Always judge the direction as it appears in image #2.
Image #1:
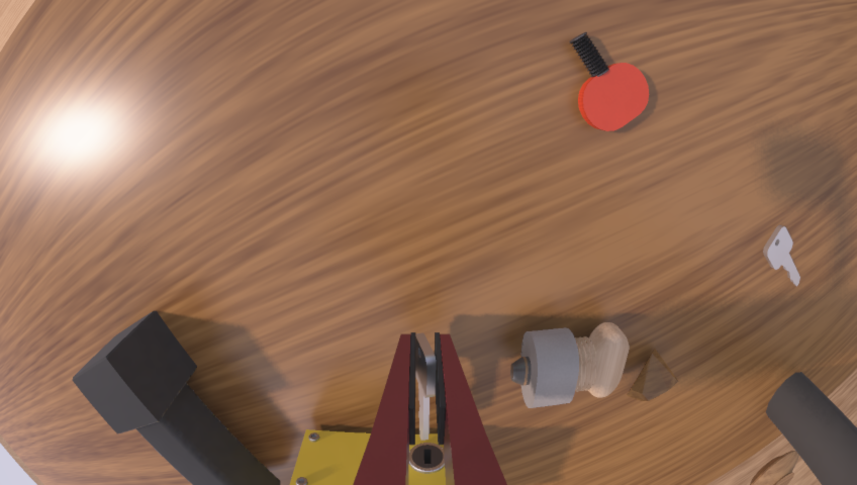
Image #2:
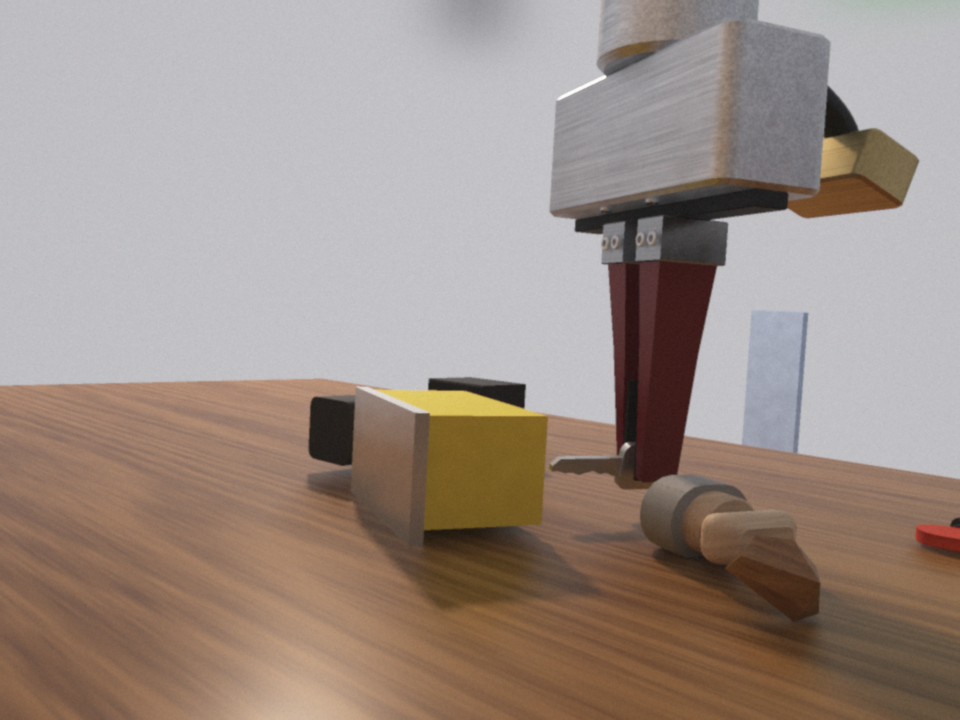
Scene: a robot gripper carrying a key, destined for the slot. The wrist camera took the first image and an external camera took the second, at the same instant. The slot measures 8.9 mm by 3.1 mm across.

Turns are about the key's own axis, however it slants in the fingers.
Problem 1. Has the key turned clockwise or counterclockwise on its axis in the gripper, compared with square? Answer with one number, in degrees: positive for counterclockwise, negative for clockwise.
-15
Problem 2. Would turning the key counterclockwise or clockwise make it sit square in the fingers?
counterclockwise
